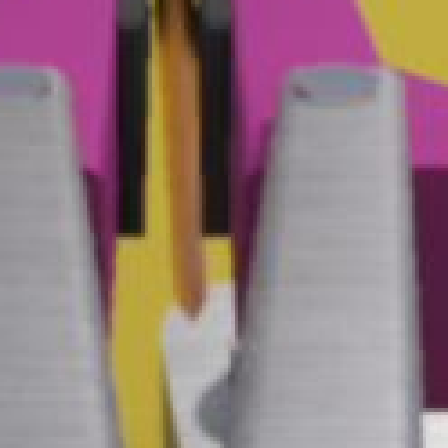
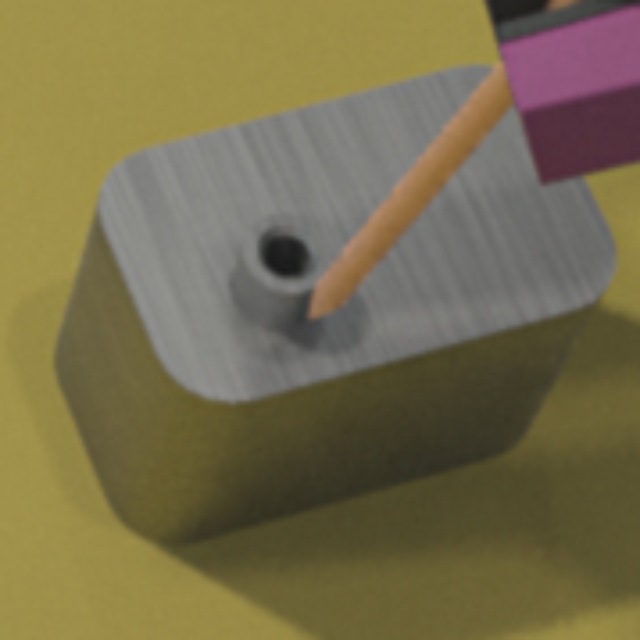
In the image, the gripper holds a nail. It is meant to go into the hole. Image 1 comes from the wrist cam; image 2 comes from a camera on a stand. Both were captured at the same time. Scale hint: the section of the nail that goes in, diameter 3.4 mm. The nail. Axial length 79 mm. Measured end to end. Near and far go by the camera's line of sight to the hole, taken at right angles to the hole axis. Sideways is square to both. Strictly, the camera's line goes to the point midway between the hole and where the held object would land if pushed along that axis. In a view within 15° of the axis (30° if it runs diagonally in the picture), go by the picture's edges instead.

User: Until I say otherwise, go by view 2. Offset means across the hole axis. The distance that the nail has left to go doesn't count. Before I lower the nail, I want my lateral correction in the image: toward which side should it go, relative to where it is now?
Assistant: The left.

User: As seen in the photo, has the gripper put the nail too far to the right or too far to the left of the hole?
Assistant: It has put it too far to the right.

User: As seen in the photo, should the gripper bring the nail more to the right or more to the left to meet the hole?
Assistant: It should bring it more to the left.

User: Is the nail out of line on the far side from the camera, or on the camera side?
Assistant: On the camera side, 7.4 mm.

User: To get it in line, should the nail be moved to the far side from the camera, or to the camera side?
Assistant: To the far side from the camera, 7.4 mm.

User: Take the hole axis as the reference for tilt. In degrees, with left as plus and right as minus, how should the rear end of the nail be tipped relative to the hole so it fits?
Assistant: +10°
